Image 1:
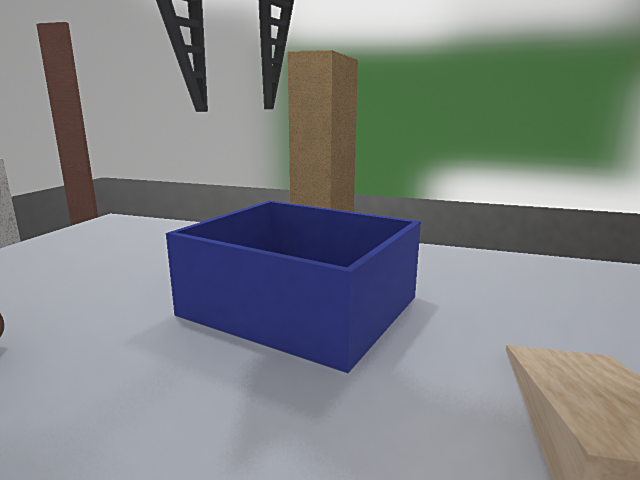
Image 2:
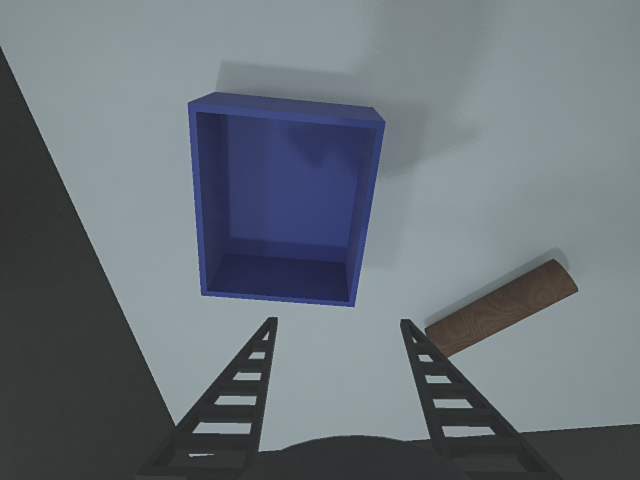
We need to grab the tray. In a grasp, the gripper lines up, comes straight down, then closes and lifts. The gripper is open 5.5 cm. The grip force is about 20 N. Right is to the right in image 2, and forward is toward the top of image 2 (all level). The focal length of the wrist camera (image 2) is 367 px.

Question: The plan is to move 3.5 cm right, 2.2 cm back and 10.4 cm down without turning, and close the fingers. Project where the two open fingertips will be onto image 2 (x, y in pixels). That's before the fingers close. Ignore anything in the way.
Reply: [342, 250] and [417, 251]

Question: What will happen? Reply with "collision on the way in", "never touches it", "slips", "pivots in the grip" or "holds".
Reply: holds

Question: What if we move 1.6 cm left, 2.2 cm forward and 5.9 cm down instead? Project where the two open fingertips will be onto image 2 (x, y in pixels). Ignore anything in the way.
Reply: [259, 221] and [356, 223]

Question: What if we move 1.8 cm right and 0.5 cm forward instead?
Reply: [318, 312] and [442, 314]
